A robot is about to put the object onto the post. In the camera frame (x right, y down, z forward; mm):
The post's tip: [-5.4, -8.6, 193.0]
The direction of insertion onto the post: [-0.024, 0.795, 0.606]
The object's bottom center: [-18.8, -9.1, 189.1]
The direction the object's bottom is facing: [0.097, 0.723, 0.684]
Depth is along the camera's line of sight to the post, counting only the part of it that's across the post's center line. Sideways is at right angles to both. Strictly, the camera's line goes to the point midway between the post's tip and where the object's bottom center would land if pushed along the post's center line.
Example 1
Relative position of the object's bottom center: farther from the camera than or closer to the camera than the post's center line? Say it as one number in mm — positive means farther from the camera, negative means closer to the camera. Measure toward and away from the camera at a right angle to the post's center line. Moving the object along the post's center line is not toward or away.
-2.0

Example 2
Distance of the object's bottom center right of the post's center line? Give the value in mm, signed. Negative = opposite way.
-13.6

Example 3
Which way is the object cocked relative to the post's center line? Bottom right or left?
right

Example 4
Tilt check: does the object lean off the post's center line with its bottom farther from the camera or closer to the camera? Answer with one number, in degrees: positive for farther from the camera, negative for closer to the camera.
6
